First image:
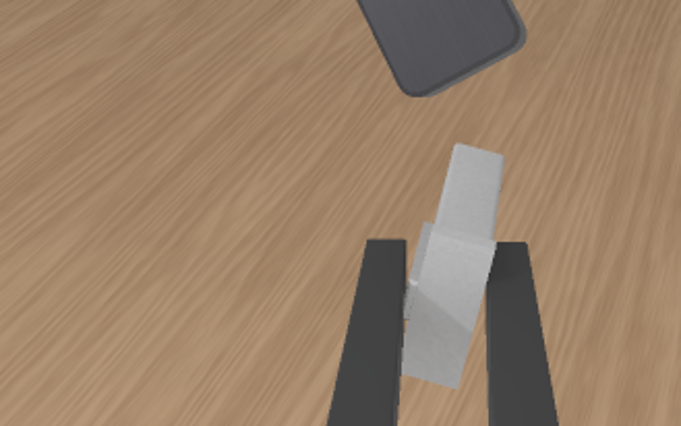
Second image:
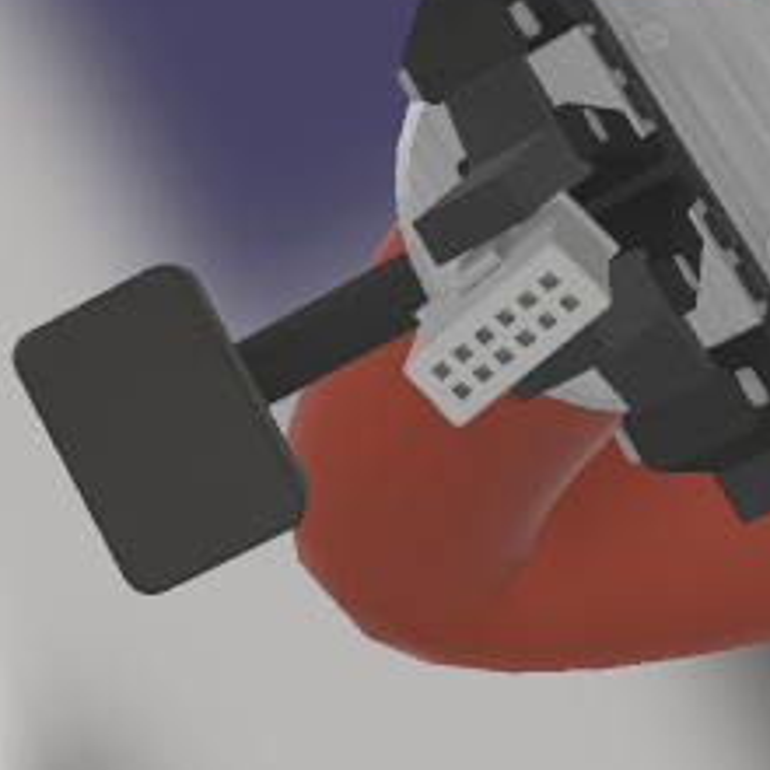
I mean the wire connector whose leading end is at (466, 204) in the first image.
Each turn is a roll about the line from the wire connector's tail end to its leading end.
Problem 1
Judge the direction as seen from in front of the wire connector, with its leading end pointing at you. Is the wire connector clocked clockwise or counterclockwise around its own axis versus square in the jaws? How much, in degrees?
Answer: 12.2 deg counterclockwise
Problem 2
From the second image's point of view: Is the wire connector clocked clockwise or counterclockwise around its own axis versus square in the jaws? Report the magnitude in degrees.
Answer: 12.2 deg counterclockwise
